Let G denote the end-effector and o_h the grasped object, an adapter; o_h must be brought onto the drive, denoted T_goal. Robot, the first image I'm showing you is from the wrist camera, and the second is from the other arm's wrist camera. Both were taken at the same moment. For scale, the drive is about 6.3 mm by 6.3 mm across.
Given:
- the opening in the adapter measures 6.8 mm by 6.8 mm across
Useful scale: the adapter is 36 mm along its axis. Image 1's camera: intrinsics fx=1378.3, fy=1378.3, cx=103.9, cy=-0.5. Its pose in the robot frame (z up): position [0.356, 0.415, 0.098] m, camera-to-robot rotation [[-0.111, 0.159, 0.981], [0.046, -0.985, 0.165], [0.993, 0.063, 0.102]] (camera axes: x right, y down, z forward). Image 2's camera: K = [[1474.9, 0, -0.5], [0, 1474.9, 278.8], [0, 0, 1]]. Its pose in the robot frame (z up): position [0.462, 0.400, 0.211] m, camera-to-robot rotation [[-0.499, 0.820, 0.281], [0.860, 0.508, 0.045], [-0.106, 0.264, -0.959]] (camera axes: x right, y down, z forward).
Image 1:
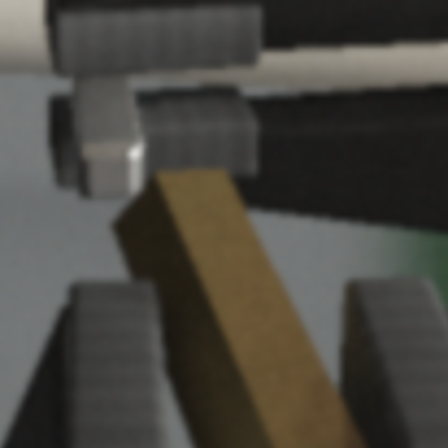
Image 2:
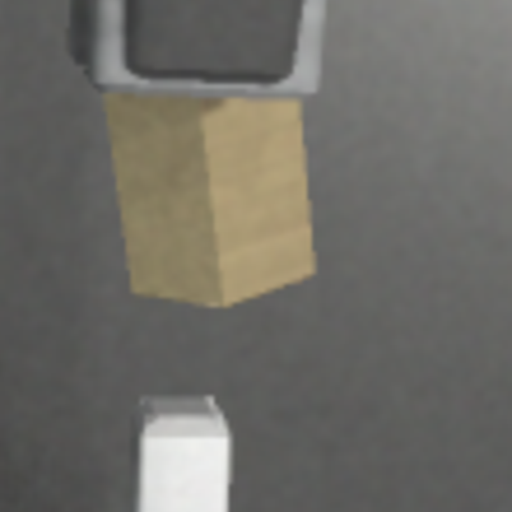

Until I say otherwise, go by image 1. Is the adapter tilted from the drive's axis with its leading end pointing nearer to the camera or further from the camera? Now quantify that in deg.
11° nearer
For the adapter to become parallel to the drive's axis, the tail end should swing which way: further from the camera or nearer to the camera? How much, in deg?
11° nearer
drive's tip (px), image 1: (110, 176)
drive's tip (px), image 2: (181, 406)
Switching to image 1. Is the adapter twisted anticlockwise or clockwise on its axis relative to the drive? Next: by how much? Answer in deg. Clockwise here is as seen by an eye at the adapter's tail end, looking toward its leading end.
23° anticlockwise
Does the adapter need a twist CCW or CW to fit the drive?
It needs a 23° twist CW.
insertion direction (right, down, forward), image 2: [-0.01, 0.97, 0.24]
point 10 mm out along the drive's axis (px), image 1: (116, 227)
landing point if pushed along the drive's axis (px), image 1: (167, 160)
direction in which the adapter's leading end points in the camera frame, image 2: [0.17, 0.90, 0.41]
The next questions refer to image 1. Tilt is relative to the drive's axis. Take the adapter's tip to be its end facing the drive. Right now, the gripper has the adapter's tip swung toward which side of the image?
Left
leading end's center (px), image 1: (178, 219)
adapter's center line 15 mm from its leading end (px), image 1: (229, 335)
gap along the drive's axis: 0.0115 m
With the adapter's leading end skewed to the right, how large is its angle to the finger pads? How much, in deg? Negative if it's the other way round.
-13
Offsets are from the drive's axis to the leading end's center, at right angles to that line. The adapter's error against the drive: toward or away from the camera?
Toward
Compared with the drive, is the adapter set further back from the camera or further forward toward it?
Further forward
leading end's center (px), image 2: (221, 265)
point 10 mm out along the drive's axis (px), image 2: (186, 268)
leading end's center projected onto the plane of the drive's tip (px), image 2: (214, 434)
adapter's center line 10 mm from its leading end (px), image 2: (204, 119)
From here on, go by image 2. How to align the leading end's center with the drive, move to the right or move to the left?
left
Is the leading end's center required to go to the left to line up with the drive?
yes
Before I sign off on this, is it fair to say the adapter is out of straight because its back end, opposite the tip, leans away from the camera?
No
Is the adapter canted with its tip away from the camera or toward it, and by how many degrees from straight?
Tip away from the camera, 12°
